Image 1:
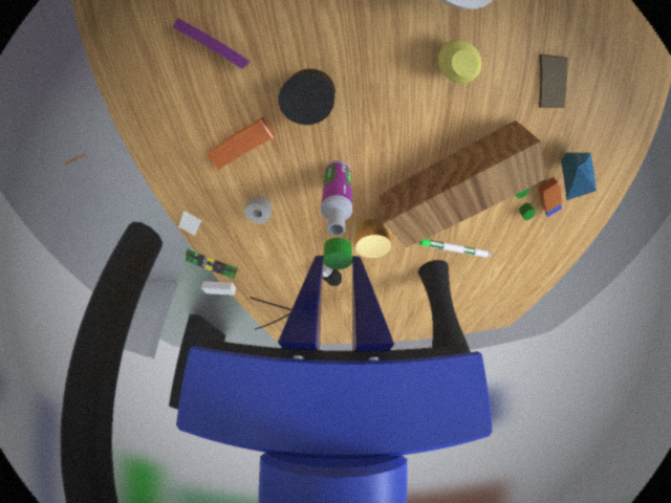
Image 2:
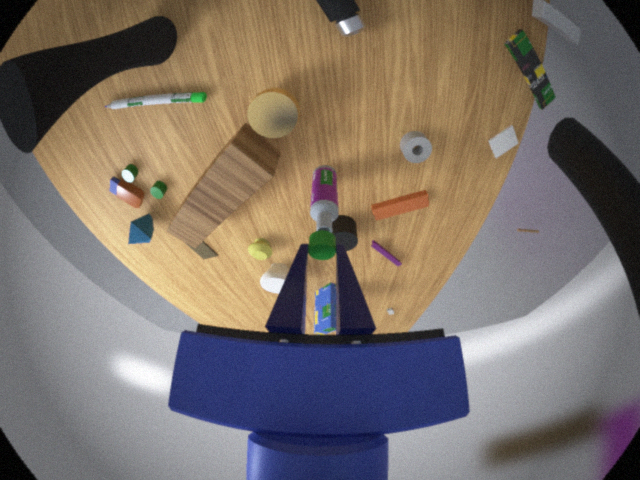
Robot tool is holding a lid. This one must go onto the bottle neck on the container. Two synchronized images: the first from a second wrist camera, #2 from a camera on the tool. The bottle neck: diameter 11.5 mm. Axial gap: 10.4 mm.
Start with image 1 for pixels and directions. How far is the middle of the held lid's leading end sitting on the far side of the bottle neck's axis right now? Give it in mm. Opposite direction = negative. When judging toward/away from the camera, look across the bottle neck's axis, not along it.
4.6

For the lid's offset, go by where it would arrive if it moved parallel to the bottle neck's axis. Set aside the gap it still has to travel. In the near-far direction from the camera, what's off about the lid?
It's too far from the camera.
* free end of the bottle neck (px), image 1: [336, 229]
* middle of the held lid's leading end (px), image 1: [337, 246]
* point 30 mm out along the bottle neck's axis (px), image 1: [335, 268]
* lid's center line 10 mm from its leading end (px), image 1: [337, 259]
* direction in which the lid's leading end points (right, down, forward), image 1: [0.02, -0.78, 0.62]
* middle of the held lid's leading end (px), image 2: [322, 238]
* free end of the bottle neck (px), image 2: [324, 231]
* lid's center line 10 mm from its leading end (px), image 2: [322, 250]
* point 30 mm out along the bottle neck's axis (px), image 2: [323, 267]
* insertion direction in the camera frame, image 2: [0.02, -0.78, 0.62]
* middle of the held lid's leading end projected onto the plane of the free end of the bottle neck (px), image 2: [322, 227]
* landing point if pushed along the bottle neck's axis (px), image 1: [338, 234]
